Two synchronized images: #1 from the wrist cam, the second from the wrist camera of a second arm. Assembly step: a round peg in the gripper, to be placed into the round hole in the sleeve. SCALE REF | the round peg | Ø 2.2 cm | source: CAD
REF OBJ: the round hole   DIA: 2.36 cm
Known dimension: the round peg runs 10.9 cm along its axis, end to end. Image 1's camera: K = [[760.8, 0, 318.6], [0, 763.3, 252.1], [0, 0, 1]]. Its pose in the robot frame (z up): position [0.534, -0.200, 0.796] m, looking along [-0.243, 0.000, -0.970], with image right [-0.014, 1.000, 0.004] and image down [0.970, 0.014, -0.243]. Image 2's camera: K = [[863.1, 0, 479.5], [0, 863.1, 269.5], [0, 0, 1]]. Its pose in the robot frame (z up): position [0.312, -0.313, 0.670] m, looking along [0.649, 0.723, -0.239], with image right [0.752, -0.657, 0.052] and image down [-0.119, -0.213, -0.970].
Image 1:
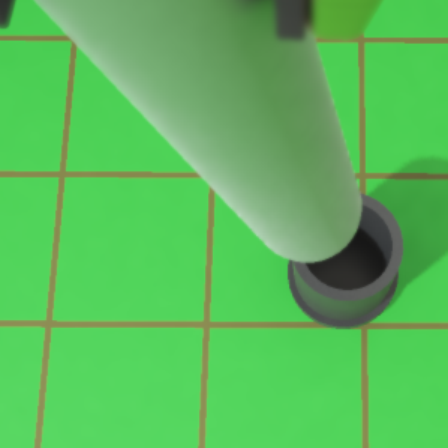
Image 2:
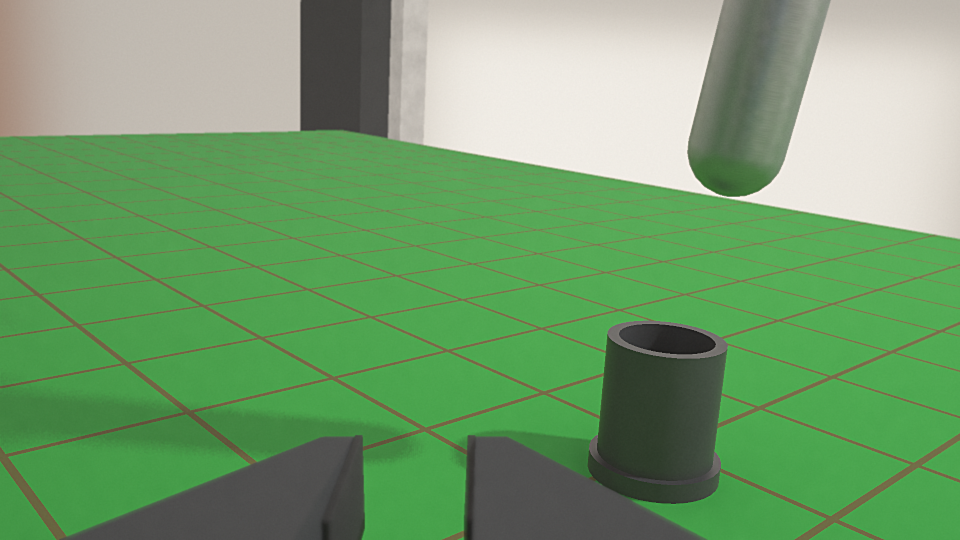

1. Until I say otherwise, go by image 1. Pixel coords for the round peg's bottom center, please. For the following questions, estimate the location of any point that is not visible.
[314, 220]
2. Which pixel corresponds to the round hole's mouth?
[347, 245]
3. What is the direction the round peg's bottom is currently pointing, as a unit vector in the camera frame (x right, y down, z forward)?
[0.14, 0.20, 0.97]
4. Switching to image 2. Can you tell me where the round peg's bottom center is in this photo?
[723, 194]
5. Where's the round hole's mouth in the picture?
[666, 338]
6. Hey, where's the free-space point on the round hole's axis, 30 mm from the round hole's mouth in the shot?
[679, 219]
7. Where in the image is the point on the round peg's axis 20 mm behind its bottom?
[746, 109]
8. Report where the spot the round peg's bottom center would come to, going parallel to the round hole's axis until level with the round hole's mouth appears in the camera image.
[705, 344]
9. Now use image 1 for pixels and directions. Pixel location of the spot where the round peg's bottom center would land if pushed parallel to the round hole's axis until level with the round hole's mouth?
[314, 261]
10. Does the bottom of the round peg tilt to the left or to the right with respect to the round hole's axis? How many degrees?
8° right
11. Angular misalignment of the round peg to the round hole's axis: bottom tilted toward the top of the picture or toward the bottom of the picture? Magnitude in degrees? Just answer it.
2° up
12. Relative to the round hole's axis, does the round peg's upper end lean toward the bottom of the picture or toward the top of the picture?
Down
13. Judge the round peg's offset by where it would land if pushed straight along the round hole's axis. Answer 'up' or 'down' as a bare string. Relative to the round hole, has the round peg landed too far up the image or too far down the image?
down
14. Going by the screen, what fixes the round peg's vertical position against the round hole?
Bring it higher
